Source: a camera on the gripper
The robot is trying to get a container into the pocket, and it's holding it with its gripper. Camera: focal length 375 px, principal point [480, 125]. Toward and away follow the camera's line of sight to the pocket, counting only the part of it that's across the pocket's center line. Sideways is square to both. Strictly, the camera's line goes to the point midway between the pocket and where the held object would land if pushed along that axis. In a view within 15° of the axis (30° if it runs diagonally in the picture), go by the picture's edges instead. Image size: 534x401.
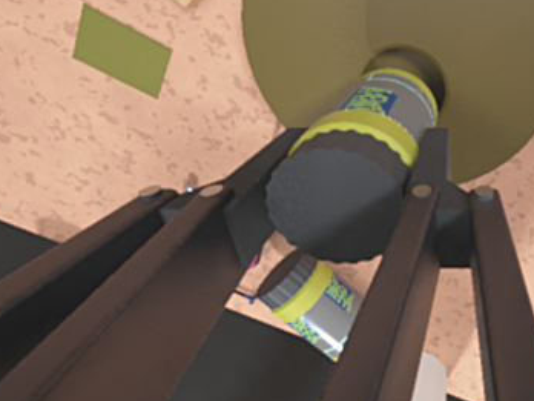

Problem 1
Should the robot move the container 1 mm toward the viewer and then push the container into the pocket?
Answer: Yes. It's already straight, so go ahead.
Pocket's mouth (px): [402, 90]
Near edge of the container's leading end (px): [411, 77]
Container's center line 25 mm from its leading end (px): [380, 133]
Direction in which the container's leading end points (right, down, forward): [-0.01, -0.40, 0.92]
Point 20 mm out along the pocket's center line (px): [394, 104]
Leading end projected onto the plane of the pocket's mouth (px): [402, 93]
